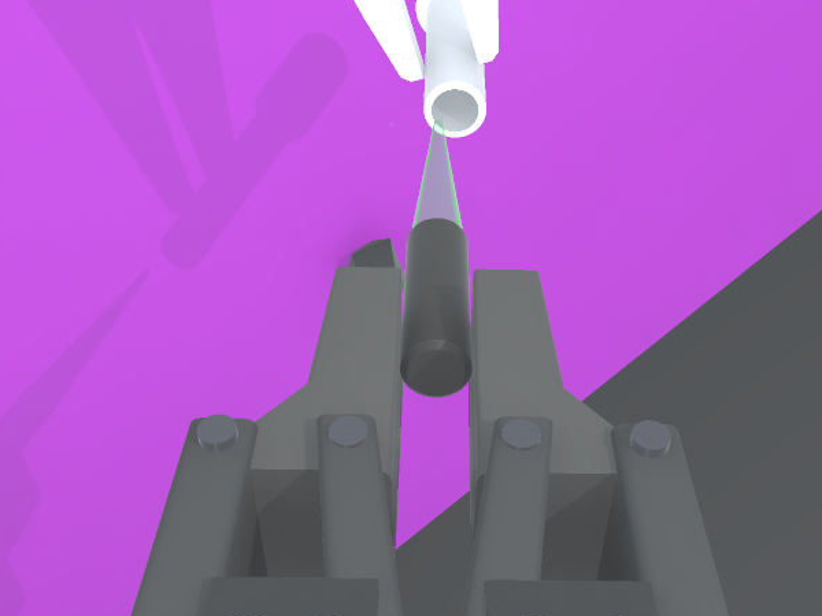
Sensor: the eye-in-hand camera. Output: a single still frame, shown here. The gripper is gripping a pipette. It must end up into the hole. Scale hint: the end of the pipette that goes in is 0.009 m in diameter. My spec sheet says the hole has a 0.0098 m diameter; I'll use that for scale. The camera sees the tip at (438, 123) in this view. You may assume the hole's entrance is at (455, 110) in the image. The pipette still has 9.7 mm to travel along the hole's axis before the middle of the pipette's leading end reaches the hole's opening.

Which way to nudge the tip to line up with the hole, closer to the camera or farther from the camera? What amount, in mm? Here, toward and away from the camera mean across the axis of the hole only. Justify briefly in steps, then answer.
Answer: Tip at (438, 123), hole at (455, 110)
Gap along the axis ≈ 9.7 mm
Pushed straight in, it lands at (438, 100)
Its miss has a component of 10.6 px closer to the camera
Scale that way ≈ 4.41 px/mm
Offset = 10.6 / 4.41 = 2.4 mm
Final answer: 2.4 mm farther
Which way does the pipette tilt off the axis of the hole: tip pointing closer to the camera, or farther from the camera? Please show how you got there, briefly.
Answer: If it were straight, the pipette would be seen about 29° from end-on
It's seen about 24° from end-on
Its tail end leans 29 - 24 = 5° closer to the camera, so its tip points farther from the camera
Final answer: Farther
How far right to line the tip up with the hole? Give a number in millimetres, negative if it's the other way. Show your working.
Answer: Tip at (438, 123), hole at (455, 110)
Gap along the axis ≈ 9.7 mm
Pushed straight in, it lands at (438, 100)
Its miss has a component of 16.5 px left
Scale that way ≈ 4.88 px/mm
Offset = 16.5 / 4.88 = 3.4 mm
Final answer: +3.4
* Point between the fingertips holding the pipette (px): (436, 329)
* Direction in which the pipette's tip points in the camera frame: [-0.01, -0.58, 0.81]
